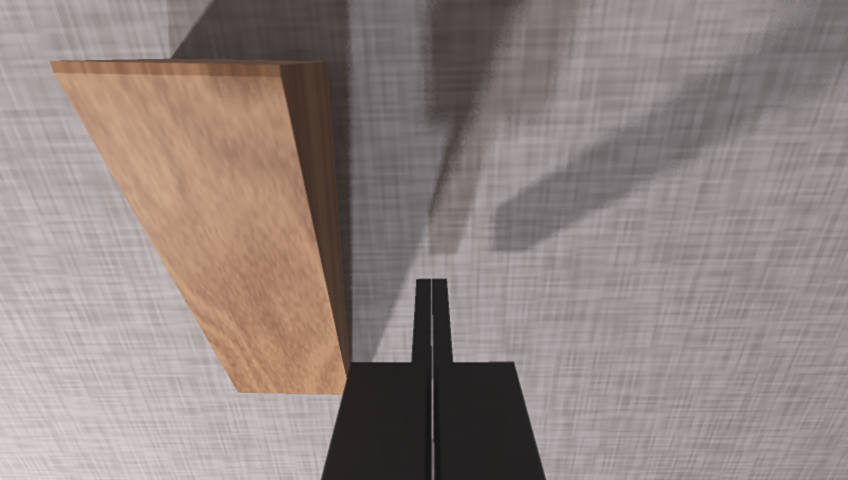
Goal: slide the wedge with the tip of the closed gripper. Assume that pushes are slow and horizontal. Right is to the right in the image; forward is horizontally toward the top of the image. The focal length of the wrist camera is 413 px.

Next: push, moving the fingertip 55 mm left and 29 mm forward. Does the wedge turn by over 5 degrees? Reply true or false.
false

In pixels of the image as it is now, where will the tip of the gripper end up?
(226, 203)

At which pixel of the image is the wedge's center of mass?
(253, 220)

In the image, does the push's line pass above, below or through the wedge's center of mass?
Through it

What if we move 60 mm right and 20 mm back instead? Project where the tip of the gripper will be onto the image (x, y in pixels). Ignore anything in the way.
(624, 353)

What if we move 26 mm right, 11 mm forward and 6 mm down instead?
(521, 257)
